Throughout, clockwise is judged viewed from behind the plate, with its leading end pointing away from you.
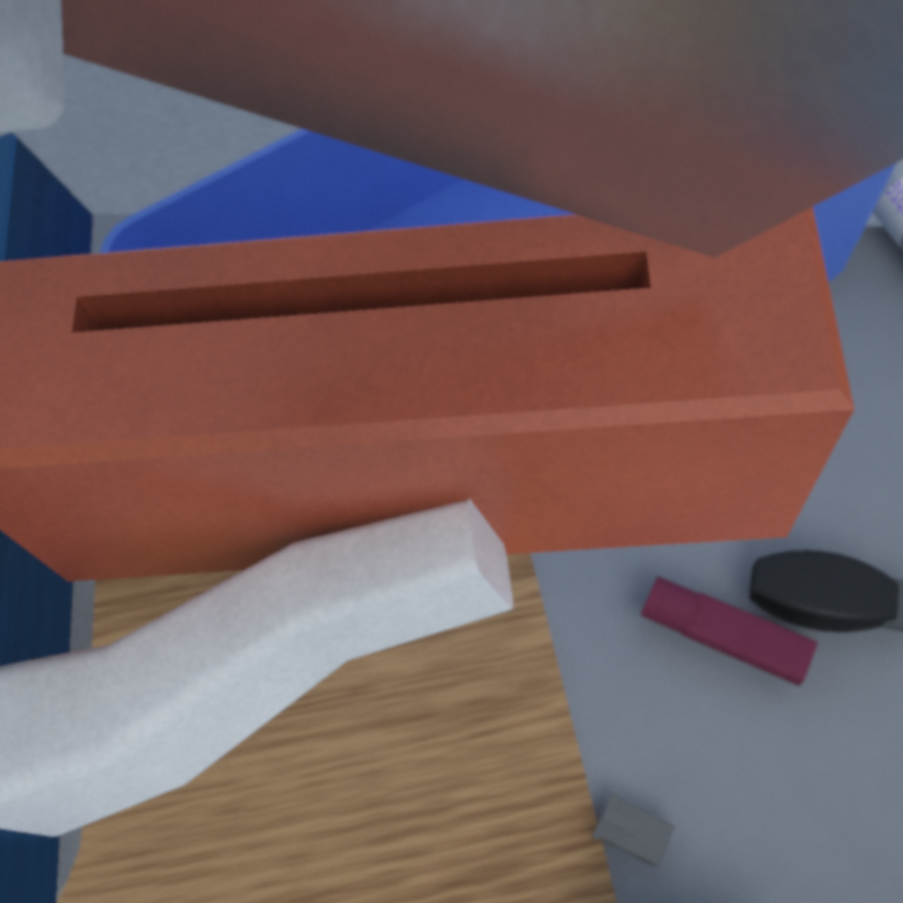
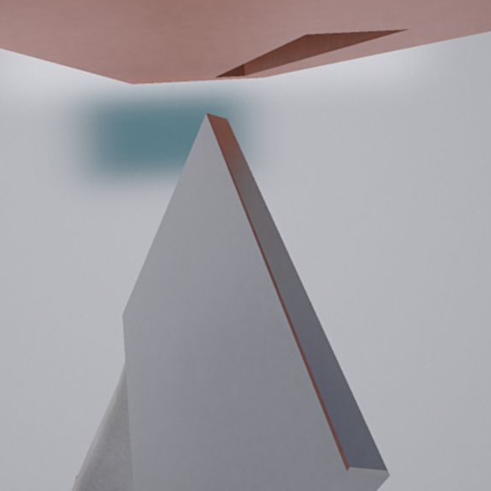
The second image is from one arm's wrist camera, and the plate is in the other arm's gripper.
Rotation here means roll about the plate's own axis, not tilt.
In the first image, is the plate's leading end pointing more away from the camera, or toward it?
Away
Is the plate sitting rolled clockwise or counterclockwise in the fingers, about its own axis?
Clockwise
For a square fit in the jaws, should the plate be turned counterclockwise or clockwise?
Counterclockwise
